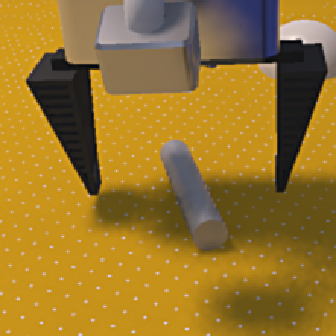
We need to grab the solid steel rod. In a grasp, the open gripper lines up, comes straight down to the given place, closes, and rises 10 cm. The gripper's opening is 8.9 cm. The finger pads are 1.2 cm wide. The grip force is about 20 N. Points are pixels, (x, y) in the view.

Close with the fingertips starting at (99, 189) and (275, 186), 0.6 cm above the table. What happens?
It's held firmly, and lifts cleanly.
